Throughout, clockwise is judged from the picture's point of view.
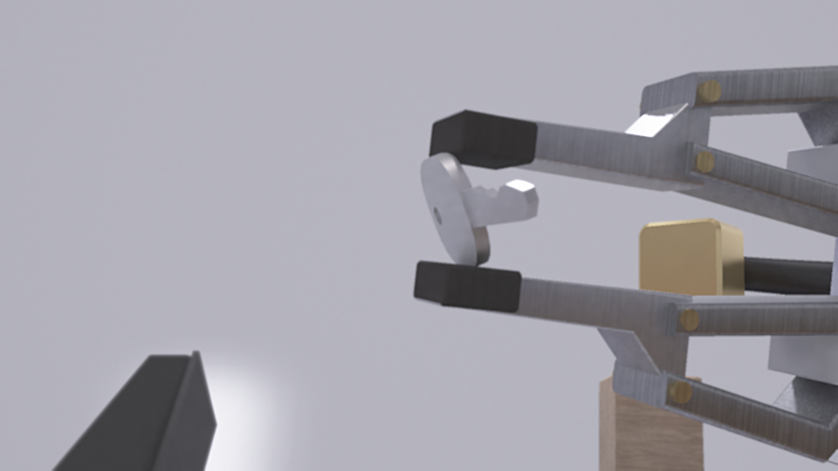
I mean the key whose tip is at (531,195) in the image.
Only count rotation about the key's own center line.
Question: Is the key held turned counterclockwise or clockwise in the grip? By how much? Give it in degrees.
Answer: 27° counterclockwise
